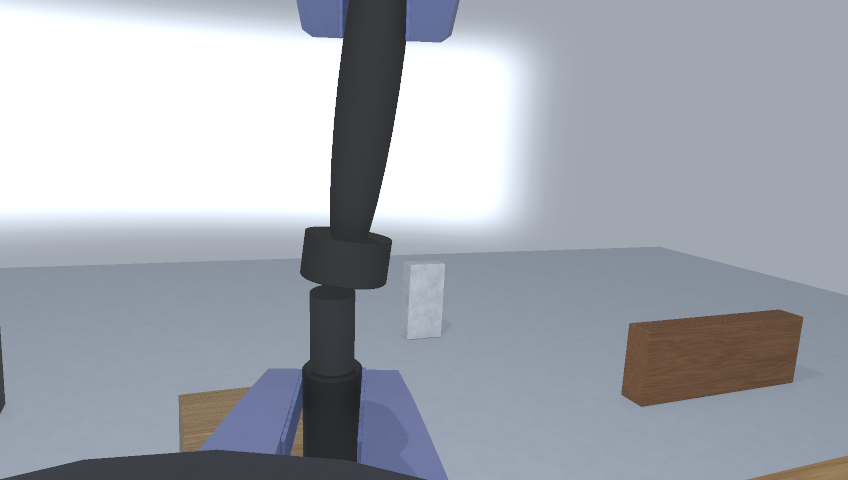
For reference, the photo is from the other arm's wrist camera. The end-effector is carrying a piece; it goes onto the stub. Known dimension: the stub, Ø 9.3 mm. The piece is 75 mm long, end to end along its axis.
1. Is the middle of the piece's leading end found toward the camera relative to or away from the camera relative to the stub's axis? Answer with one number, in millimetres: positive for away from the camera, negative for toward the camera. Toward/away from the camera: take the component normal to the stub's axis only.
-0.6
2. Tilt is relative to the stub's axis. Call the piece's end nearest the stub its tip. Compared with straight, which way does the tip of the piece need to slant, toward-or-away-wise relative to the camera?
Away from the camera
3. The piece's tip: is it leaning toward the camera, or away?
toward
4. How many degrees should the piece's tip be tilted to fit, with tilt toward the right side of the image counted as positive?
7°
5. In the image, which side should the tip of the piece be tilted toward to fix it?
Right
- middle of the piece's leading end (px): (343, 278)
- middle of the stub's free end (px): (332, 291)
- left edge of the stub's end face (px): (309, 292)
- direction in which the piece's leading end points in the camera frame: [-0.15, 0.98, 0.15]
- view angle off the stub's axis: 69°
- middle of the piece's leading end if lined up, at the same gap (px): (332, 277)
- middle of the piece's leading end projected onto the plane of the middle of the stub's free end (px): (343, 292)
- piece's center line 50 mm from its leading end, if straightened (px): (345, 17)
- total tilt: 9°
